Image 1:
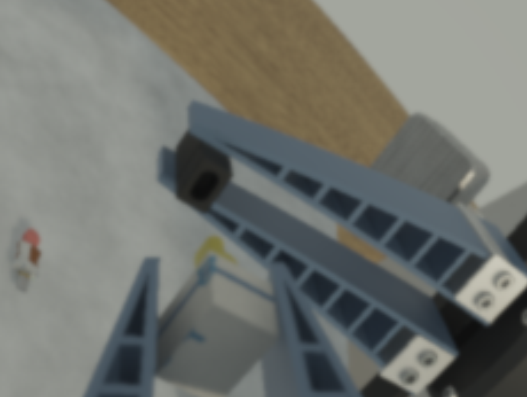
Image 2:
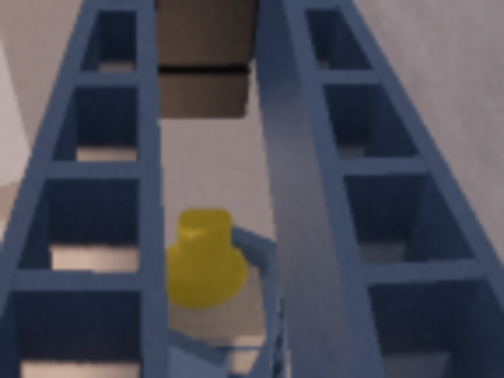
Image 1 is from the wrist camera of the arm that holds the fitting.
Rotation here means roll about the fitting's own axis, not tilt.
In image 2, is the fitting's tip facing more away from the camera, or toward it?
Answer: toward

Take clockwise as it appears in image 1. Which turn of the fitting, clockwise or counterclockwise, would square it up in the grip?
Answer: counterclockwise
